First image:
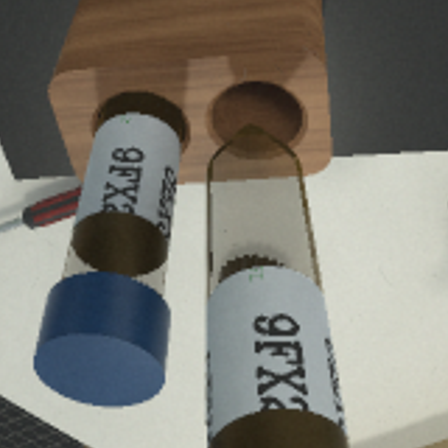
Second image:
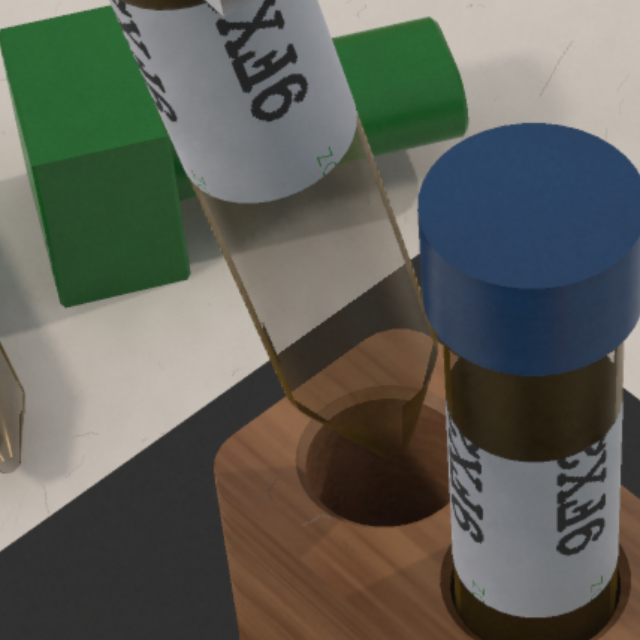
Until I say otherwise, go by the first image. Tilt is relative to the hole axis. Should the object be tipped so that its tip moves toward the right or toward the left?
Its tip should move toward the right.

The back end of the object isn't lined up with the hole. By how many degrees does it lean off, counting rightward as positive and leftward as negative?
+4°

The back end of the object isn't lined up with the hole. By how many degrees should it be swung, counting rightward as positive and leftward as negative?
-4°

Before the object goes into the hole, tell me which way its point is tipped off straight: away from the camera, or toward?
Away

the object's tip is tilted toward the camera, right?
no

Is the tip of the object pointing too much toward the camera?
No

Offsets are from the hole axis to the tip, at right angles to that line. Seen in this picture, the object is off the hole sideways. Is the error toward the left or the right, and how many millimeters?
Toward the left, 1.3 mm

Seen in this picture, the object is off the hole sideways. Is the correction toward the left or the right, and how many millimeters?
Toward the right, 1.3 mm
